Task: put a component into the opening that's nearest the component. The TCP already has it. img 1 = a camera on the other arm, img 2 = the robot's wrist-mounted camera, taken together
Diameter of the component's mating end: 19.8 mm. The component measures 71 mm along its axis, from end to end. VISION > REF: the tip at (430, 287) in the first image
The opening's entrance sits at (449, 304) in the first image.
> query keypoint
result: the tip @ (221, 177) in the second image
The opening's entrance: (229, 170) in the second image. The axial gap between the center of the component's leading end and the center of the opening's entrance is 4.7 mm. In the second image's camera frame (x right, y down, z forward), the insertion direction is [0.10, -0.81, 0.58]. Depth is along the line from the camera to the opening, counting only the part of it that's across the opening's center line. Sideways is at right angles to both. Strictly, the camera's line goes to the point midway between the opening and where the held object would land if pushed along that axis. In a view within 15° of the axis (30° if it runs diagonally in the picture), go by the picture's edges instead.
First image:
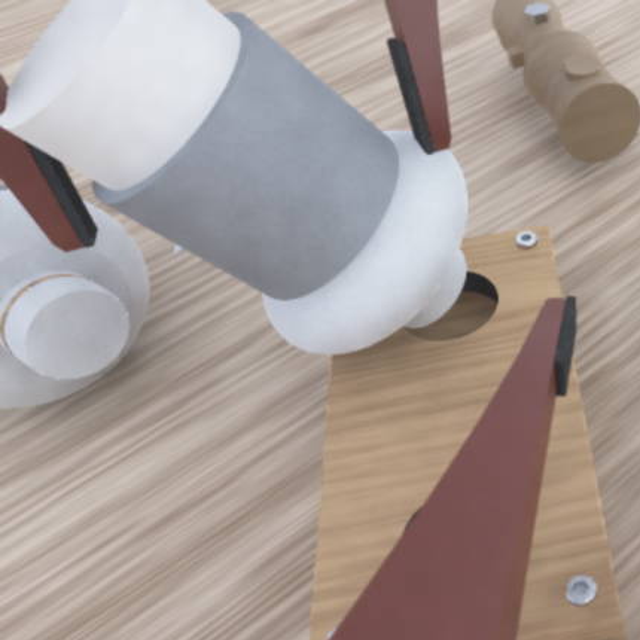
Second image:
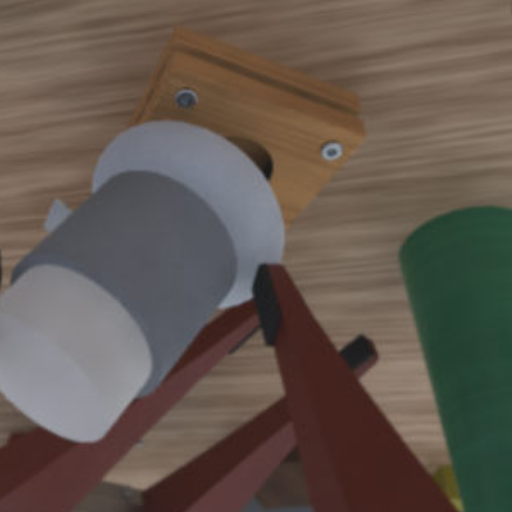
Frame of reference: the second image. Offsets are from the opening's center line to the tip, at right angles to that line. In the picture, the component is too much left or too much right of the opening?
Too much left
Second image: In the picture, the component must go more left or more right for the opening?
More right
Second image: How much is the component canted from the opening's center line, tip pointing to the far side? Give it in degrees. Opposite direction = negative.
+10
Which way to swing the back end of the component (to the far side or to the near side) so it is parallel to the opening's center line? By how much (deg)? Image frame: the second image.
Far side, 10°
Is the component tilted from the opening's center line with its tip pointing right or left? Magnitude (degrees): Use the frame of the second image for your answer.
Right, 28°
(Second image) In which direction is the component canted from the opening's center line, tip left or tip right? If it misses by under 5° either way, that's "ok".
Right
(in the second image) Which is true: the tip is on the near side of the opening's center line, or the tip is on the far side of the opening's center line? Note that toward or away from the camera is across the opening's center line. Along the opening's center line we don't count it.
Near side
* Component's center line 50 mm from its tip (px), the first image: (209, 132)
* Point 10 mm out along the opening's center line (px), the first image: (437, 269)
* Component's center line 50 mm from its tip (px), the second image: (102, 308)
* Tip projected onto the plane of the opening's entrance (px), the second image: (221, 164)
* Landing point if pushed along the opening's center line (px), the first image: (436, 303)
